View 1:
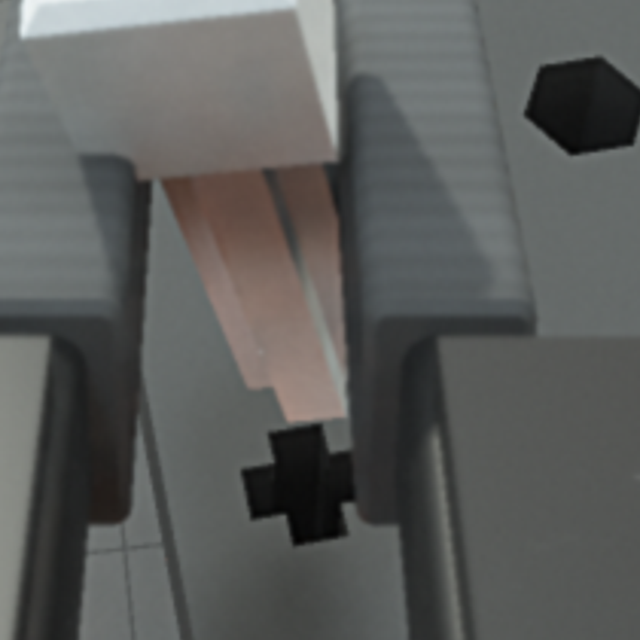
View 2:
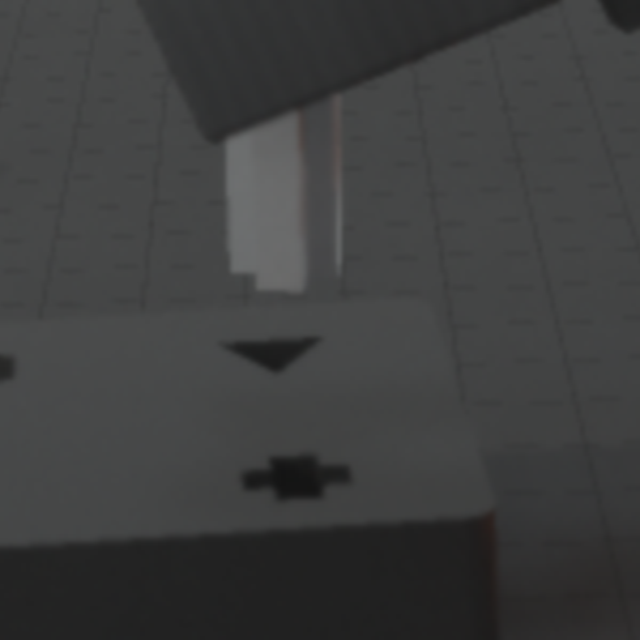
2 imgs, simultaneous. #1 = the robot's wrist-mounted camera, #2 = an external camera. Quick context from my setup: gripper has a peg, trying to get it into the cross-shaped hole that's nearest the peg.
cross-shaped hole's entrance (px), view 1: (307, 483)
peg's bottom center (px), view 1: (315, 357)
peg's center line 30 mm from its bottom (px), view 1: (225, 99)
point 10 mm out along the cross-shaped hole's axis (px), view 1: (311, 419)
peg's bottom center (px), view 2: (286, 263)
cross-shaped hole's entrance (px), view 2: (296, 477)
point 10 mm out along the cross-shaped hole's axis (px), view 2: (292, 363)
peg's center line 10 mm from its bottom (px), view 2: (283, 152)
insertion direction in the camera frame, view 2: [0.05, 0.95, 0.32]
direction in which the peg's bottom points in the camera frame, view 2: [0.04, 0.87, 0.49]
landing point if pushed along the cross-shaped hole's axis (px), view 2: (295, 477)
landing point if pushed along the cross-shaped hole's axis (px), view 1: (307, 482)

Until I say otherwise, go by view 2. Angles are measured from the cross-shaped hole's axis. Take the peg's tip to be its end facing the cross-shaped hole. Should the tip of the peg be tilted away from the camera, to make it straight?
No

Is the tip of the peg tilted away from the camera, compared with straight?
Yes

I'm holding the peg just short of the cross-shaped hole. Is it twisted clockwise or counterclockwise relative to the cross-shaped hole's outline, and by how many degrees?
Clockwise, 11.1 degrees.

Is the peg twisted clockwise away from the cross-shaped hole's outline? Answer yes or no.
Yes
